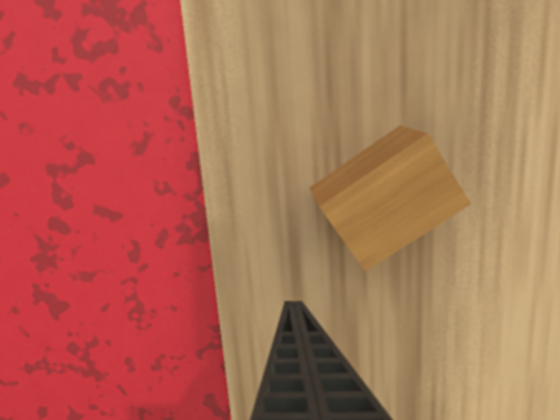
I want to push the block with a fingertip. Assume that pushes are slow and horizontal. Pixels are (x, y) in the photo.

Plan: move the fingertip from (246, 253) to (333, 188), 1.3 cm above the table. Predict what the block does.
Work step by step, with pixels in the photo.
In the photo, it goes mostly right.
The center of mass is at (383, 195).
The push's line passes above the center of mass.
Pushing right, above the center of mass, turns it clockwise.
Answer: It slides, and turns clockwise by about 25° (seen from above).
